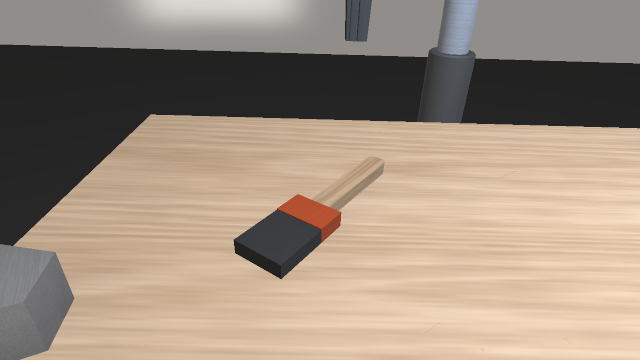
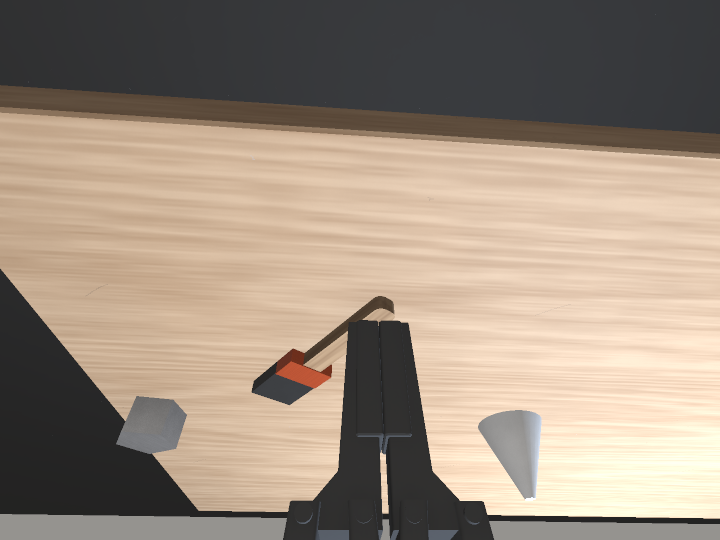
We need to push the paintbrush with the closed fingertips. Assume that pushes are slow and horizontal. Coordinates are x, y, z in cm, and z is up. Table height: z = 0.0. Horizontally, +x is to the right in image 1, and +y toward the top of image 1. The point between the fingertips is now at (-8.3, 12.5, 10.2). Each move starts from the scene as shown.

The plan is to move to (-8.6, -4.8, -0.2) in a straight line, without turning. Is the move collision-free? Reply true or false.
false

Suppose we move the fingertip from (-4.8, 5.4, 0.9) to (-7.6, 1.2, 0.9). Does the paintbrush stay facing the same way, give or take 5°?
Yes

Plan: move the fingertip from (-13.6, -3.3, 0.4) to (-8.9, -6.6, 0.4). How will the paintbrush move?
It slides, and turns clockwise by about 20° (seen from above).
